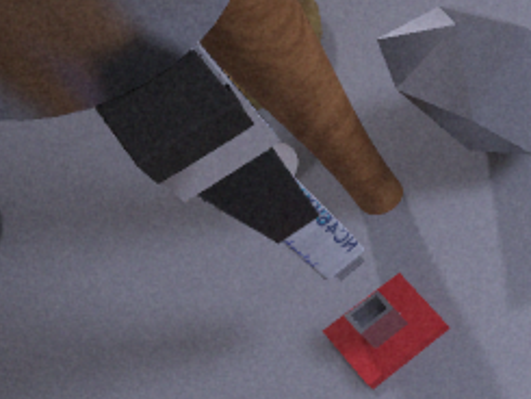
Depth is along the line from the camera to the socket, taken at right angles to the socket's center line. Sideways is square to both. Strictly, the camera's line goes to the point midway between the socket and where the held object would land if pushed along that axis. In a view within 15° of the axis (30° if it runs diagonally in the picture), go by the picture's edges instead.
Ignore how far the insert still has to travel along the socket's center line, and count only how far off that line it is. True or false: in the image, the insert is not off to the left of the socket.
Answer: True

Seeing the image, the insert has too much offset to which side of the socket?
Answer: The right

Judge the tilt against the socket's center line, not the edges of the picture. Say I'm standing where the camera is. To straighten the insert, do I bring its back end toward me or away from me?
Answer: Toward
